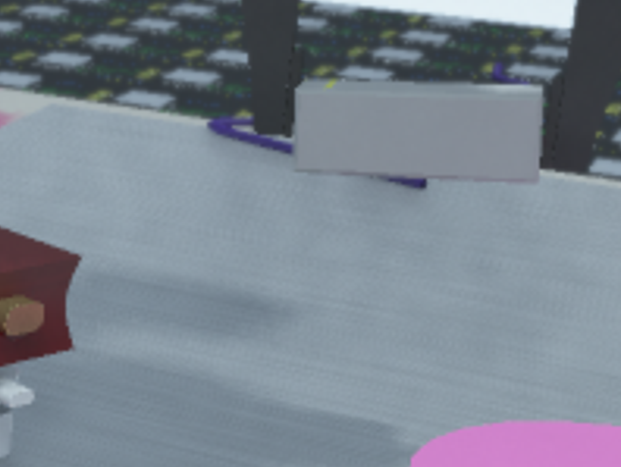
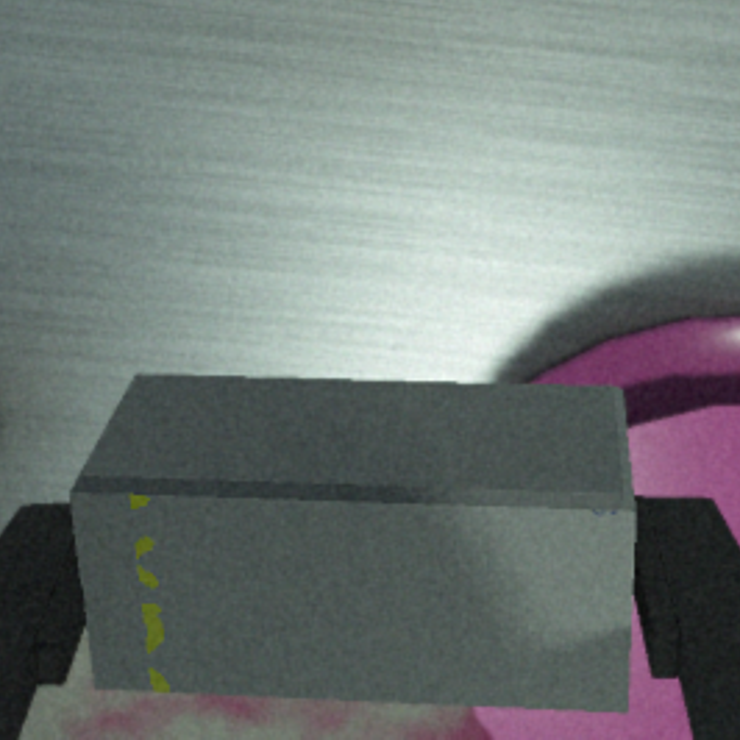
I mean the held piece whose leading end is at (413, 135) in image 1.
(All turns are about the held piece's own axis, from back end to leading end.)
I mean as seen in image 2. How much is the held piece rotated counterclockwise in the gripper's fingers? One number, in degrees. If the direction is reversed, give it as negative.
-4.8

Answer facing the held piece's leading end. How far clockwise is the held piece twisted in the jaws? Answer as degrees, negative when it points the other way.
-4.8

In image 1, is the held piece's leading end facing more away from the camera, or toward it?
Toward
